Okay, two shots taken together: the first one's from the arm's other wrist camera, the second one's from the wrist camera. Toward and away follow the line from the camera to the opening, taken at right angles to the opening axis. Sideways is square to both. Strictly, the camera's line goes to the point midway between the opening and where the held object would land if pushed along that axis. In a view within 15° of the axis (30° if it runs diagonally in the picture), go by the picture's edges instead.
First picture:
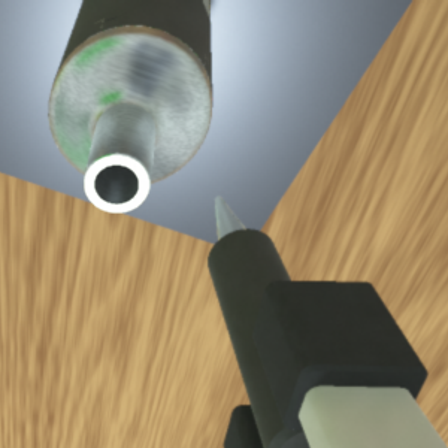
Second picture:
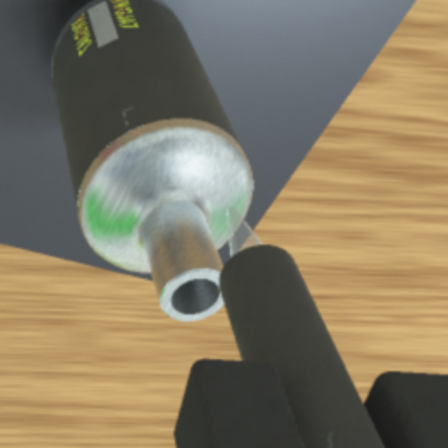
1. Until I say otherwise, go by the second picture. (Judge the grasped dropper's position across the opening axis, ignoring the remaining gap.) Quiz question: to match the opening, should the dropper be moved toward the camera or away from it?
Away from it
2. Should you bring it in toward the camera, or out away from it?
Out away from it
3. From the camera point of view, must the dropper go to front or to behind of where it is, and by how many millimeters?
To behind, 18.4 mm
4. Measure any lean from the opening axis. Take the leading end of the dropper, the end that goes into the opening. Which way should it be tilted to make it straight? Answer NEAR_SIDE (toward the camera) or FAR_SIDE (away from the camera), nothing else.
NEAR_SIDE
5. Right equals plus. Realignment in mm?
-11.9 mm
